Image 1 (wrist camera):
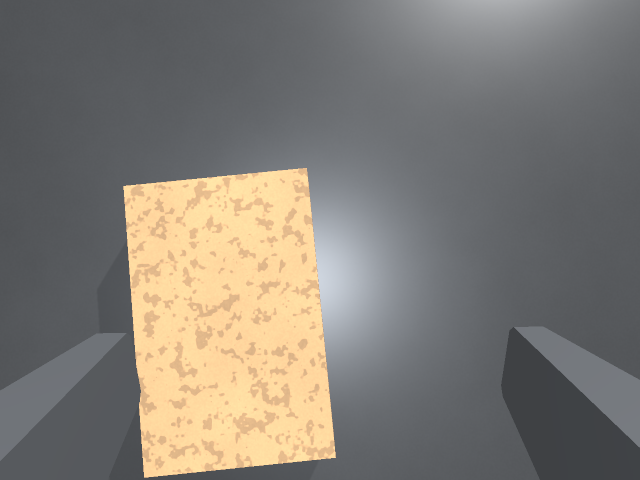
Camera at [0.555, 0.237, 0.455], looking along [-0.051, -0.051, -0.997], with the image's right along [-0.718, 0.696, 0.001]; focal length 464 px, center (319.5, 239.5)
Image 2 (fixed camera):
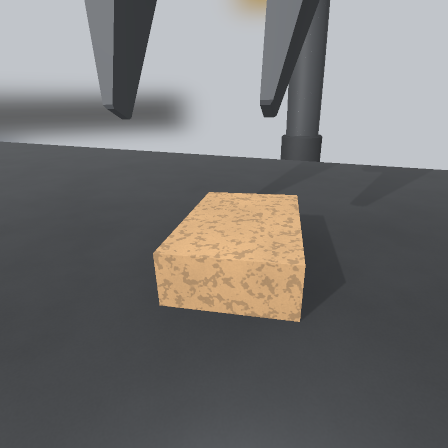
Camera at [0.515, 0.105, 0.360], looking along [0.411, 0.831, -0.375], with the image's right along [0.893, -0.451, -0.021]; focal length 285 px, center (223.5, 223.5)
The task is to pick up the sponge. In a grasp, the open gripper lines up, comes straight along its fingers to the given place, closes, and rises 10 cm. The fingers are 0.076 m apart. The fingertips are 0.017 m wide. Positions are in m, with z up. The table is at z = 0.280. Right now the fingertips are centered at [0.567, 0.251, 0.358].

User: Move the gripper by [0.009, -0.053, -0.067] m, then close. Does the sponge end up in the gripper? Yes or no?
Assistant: No

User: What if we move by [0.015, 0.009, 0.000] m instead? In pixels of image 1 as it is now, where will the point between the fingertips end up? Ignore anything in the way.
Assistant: [296, 446]

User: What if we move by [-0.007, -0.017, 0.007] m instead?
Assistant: [283, 278]

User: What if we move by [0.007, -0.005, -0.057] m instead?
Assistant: [293, 332]

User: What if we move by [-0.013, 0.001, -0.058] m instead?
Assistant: [349, 302]

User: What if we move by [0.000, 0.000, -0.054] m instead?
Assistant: [320, 329]
